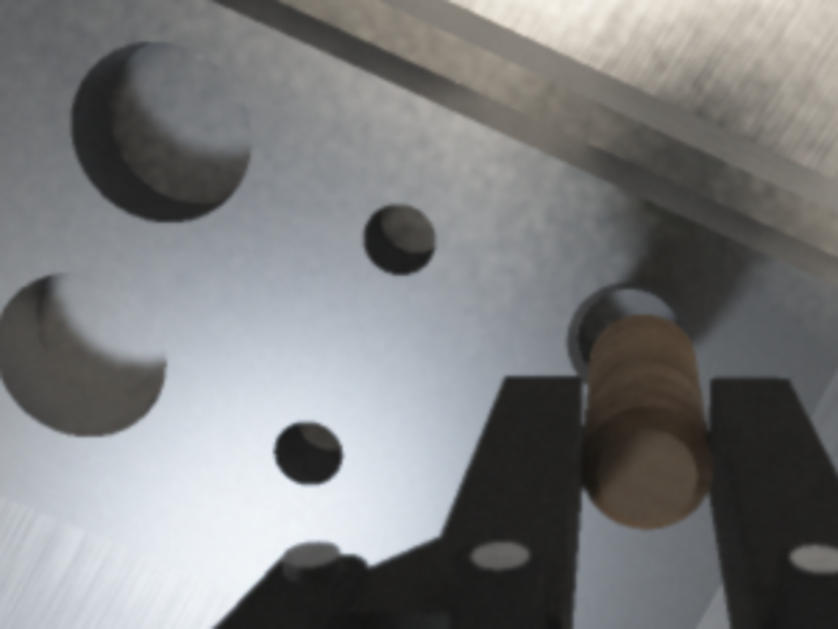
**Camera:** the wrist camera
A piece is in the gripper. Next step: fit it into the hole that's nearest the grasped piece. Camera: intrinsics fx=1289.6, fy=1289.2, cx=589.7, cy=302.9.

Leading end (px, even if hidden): (642, 360)
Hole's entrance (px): (629, 342)
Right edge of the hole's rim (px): (681, 341)
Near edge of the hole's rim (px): (627, 292)
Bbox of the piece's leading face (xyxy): [603, 323, 681, 397]
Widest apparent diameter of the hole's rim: 103 px
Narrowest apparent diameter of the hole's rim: 98 px
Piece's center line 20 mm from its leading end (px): (644, 409)
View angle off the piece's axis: 18.3 degrees
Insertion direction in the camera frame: [0.03, -0.27, 0.96]
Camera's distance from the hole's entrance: 19.6 cm
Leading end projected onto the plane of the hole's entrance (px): (641, 341)
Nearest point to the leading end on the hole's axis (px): (629, 361)
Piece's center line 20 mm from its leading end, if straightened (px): (644, 409)

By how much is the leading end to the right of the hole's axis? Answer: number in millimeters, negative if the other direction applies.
1.9

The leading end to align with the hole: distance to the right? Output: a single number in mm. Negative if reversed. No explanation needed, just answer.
-1.9
